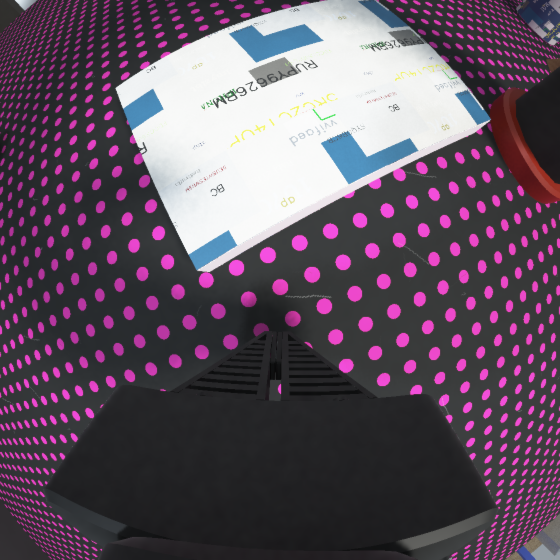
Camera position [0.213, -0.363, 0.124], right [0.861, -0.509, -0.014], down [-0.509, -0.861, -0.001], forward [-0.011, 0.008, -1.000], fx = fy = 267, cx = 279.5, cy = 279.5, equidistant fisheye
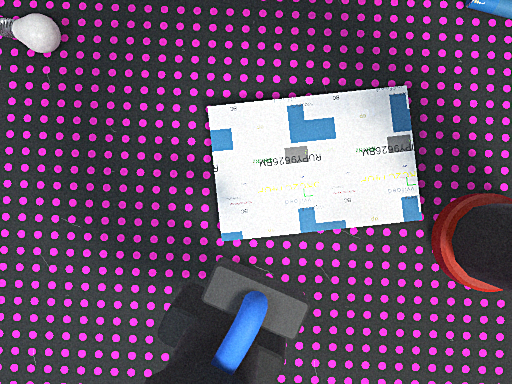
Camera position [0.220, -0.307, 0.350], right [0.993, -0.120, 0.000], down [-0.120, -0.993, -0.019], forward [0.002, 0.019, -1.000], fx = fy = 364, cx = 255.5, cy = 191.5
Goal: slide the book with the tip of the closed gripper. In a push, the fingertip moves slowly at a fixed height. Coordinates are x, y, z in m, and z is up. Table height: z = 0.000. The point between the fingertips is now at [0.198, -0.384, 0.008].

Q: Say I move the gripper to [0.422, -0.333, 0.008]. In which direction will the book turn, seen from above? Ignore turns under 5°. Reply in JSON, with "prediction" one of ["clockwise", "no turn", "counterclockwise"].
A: {"prediction": "no turn"}

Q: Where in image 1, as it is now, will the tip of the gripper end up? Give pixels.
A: [506, 100]

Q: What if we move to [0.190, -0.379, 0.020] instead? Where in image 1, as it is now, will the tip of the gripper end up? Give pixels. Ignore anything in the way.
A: [253, 345]

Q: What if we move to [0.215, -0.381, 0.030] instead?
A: [315, 321]

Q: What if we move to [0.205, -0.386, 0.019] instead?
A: [295, 342]

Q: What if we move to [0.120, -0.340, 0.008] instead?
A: [106, 333]
